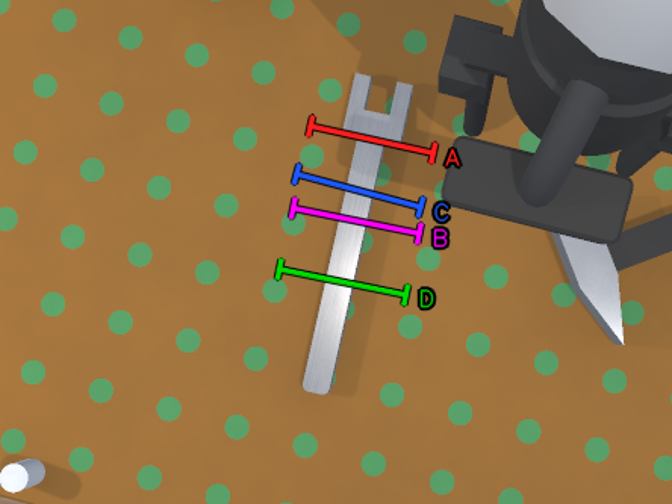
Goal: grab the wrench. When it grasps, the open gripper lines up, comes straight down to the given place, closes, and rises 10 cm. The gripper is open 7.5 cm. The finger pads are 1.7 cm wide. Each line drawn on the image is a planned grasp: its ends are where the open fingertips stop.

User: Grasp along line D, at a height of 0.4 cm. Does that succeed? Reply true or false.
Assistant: true
